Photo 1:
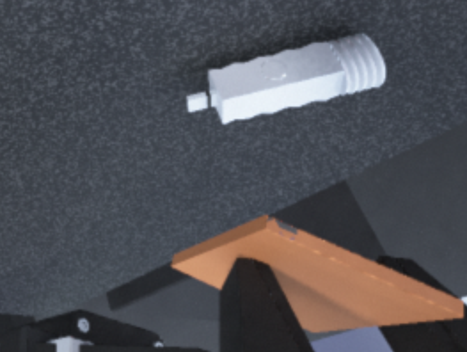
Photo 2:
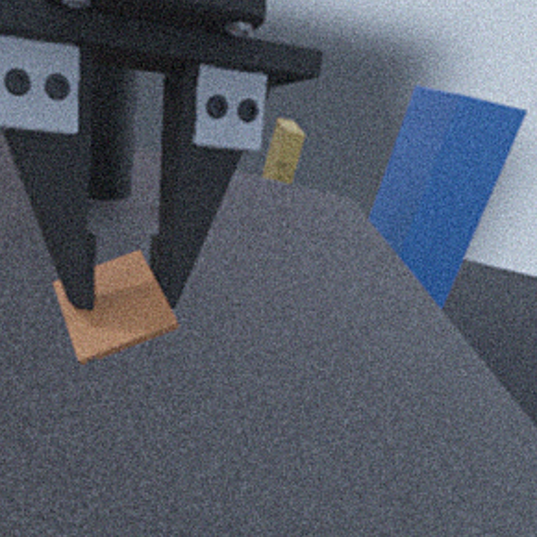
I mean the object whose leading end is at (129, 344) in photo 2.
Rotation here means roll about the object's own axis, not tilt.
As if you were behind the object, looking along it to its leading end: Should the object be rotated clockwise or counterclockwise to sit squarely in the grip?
Counterclockwise
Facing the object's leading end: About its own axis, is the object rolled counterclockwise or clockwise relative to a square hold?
Counterclockwise
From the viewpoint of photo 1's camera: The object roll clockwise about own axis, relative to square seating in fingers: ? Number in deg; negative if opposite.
25
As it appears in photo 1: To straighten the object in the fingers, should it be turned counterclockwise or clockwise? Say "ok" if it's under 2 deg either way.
Counterclockwise
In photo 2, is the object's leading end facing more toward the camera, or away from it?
Toward
